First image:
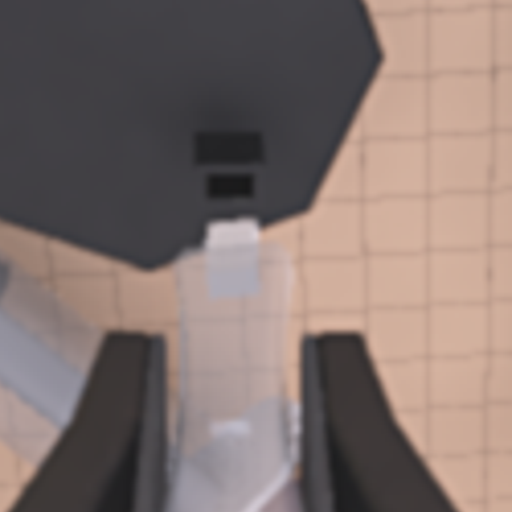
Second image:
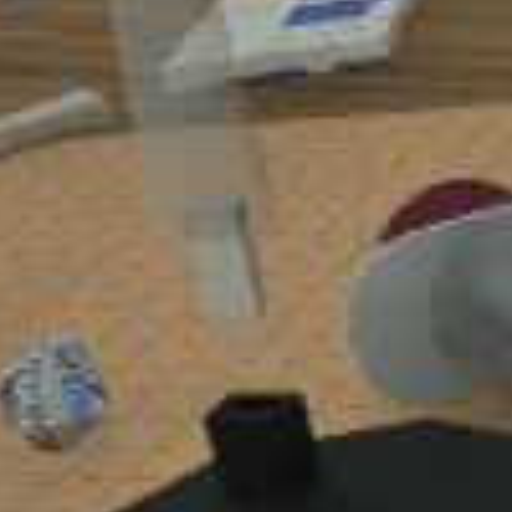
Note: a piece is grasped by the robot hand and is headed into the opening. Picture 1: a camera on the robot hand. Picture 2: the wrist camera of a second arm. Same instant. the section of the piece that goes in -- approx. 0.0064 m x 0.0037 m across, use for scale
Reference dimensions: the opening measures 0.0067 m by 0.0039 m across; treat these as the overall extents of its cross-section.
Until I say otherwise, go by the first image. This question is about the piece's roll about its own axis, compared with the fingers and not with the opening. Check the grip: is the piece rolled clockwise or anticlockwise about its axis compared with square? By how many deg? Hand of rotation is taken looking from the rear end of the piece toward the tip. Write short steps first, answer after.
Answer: Across its tip, its midline runs from (209, 236) to (257, 231)
Square in the fingers, that would run from (209, 234) to (257, 234)
So it's rolled about 7° anticlockwise
So: anticlockwise, 7°
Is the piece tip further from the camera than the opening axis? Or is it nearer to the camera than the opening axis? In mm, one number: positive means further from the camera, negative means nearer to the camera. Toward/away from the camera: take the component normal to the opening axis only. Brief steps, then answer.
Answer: The first image: tip at (233, 234), opening at (230, 187)
The second image: tip at (238, 315), opening at (253, 404)
Let g be the gap along the axis, d the offset away from the first image's camera, and s the offset to the right in the first image
s ≈ 0.0 mm
In the first image it looks 6.2 mm out along the axis: 0.44 g + 0.9 d = 6.2
In the second image it looks 10.4 mm out along the axis: 0.94 g + 0.31 d + 0.17 s = 10.4
Solving: g = 10.5 mm, d = 1.8 mm
So: +1.8
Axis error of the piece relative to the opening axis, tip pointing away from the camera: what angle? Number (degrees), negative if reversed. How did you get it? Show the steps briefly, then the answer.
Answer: If it were straight, the piece would be seen about 28° from end-on
It's seen about 26° from end-on
Its rear end leans 28 - 26 = 2° nearer to the camera, so its tip points further from the camera
So: +2
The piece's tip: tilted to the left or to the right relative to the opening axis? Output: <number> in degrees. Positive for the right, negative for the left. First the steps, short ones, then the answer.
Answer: Tip at (233, 234)
50 mm back along its center line: (233, 448)
If it were straight, that would be at (246, 461)
The difference has a component of 12.4 px to the left
At about 9.66 px/mm, that's 12.4 / 9.66 = 1.3 mm
Its rear end leans asin(1.3 / 50) = 1° that way, so its tip points to the right
So: +1
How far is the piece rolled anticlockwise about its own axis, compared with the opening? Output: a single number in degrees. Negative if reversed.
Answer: +7
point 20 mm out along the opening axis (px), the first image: (234, 257)
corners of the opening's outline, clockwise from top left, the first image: (206, 175), (254, 174), (254, 199), (206, 200)
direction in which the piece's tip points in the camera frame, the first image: [0.00, -0.43, 0.90]
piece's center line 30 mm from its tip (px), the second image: (180, 68)
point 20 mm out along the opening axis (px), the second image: (213, 244)
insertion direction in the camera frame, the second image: [0.13, 0.92, 0.38]
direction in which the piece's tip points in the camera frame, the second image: [0.11, 0.90, 0.41]
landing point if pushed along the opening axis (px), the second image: (259, 397)
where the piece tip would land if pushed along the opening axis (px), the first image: (231, 199)
